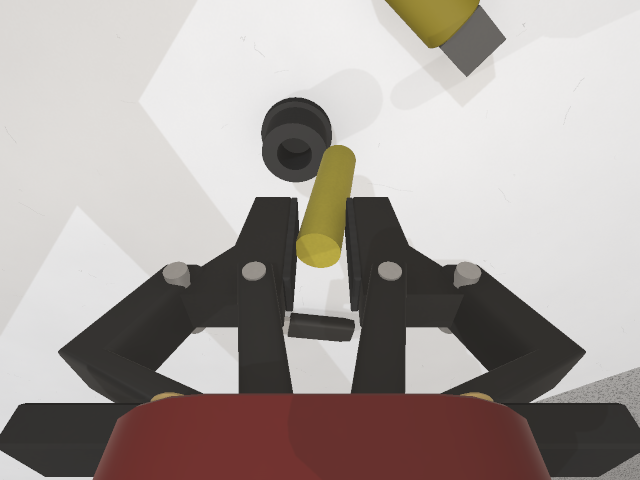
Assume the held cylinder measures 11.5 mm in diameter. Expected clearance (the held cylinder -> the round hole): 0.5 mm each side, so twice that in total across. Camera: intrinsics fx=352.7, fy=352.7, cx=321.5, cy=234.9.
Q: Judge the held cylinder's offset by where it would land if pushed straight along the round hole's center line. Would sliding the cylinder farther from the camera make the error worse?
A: No

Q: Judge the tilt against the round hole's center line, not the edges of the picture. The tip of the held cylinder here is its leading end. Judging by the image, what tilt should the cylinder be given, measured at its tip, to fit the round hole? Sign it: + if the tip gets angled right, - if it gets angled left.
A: -8.7°

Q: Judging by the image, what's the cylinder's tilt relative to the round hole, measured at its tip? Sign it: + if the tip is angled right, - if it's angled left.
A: 8.7°

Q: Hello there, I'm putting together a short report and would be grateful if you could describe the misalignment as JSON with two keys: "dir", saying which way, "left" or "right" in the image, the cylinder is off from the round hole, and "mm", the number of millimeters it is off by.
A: {"dir": "right", "mm": 15.4}

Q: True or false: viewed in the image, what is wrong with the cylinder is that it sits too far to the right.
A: True

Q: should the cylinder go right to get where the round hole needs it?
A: no
